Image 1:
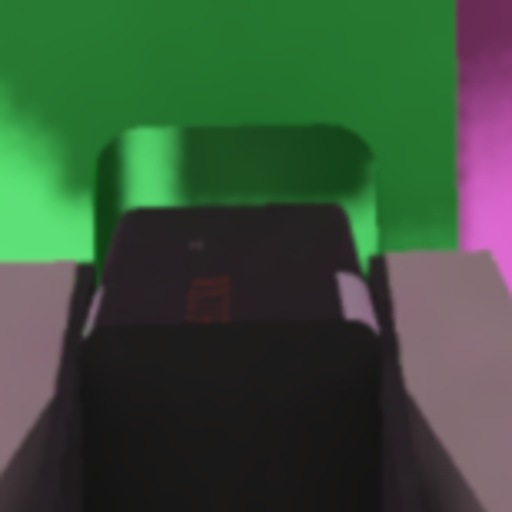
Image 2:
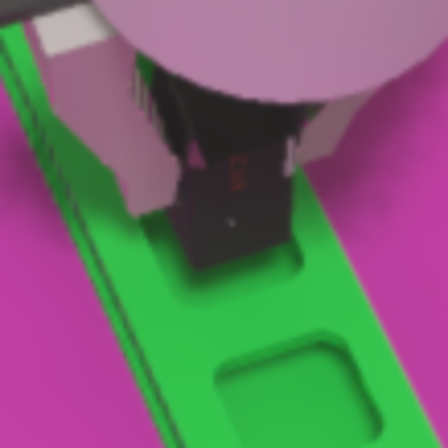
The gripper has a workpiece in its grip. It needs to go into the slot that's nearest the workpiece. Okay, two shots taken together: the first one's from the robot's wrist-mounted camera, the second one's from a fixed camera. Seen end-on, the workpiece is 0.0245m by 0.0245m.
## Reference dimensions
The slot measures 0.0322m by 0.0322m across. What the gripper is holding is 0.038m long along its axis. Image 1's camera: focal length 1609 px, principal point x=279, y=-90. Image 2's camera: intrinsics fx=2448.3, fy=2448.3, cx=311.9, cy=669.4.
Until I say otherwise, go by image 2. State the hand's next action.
It's lined up and straight, so guide it straight in.
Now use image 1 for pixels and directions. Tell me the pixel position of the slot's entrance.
x=237, y=267
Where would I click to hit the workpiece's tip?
x=236, y=319
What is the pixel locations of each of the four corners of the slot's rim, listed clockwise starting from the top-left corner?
x=90, y=128, x=377, y=122, x=382, y=403, x=97, y=410
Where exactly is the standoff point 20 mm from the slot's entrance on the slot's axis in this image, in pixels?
x=235, y=324
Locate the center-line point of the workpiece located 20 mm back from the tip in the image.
x=234, y=389
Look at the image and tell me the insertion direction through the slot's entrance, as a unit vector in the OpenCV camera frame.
[-0.01, -0.07, 1.00]
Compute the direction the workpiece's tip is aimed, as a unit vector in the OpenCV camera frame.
[-0.02, -0.07, 1.00]
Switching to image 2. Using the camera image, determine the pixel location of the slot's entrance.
x=221, y=240
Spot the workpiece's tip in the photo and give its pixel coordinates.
x=224, y=215
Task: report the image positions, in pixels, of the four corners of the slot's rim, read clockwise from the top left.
x=132, y=207, x=260, y=167, x=312, y=273, x=181, y=315
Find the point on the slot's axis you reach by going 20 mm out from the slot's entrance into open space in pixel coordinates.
x=221, y=187
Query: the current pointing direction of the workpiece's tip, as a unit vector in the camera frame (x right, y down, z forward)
[-0.03, 0.43, 0.90]
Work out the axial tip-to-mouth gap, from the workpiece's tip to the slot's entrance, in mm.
12.2 mm
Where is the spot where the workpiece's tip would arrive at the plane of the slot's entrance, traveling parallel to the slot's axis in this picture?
x=224, y=247
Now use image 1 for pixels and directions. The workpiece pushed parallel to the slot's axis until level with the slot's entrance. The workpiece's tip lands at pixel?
x=237, y=284
